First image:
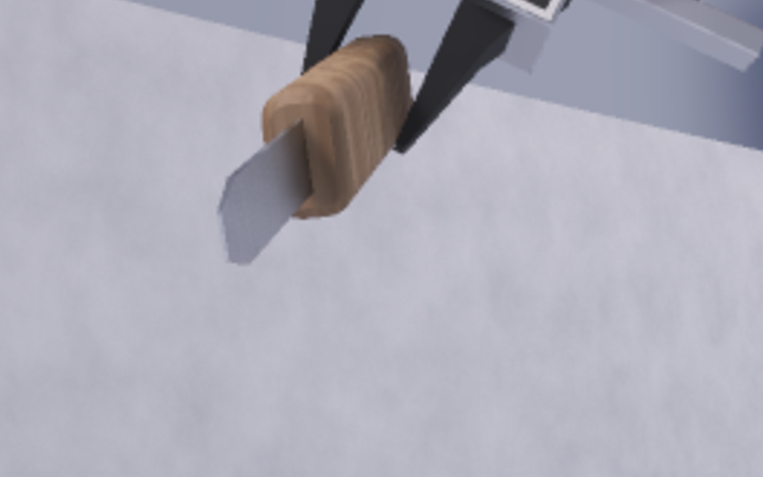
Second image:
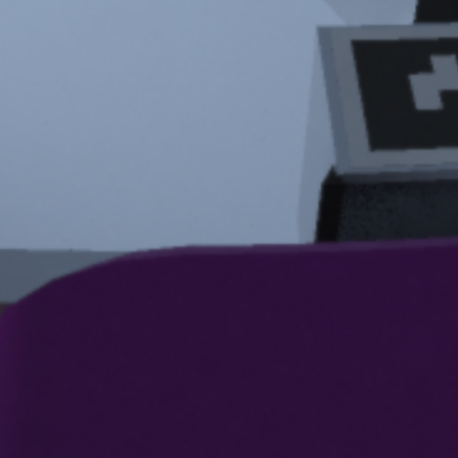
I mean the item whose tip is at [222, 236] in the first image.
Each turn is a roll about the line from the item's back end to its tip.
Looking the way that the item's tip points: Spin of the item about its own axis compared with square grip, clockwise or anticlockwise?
clockwise
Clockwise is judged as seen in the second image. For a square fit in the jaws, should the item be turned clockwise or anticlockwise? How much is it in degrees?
31 degrees anticlockwise
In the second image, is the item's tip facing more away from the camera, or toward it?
away
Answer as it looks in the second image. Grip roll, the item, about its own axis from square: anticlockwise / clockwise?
clockwise
